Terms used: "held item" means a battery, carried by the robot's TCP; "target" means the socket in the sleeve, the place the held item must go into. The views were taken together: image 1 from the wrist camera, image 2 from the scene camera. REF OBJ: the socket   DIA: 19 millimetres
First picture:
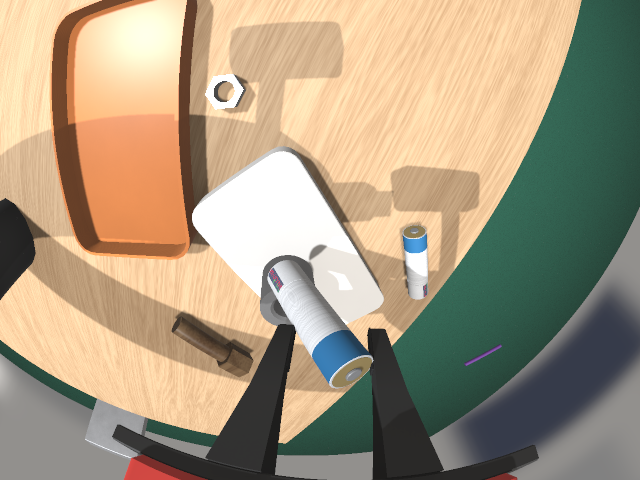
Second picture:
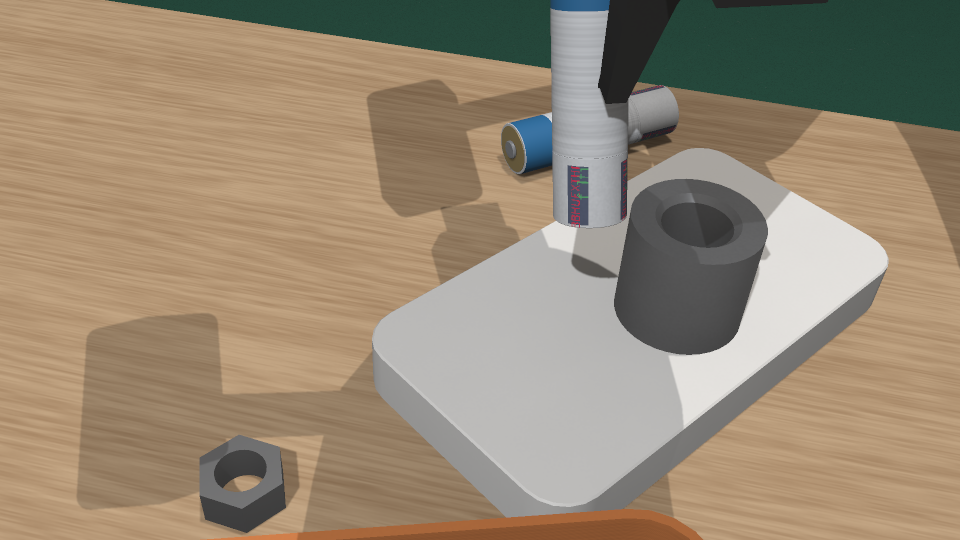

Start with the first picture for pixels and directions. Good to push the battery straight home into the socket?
No. Swing the battery's back end 20 deg left, pivoting on its tip. Shift the battery 2.1 mm right and 30.2 mm to the far side. Then guide it straight in.
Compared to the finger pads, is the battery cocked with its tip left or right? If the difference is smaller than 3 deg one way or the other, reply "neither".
Left
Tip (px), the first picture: (284, 274)
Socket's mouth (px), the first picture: (289, 309)
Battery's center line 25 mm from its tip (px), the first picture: (304, 305)
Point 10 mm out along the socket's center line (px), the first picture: (289, 321)
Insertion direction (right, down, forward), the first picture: [-0.15, -0.49, 0.86]
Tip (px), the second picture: (589, 216)
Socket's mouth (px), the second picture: (698, 219)
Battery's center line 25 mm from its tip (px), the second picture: (589, 118)
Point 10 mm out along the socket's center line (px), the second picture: (706, 188)
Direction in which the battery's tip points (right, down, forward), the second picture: [0.04, 0.93, 0.38]
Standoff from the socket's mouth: 4.8 mm
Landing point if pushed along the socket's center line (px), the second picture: (587, 231)
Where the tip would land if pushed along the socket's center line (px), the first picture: (284, 269)
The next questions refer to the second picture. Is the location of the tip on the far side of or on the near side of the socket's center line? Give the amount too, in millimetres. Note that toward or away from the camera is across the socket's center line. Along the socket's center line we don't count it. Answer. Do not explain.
13.6 mm to the near side
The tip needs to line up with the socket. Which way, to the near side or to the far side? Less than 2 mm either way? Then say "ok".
Far side
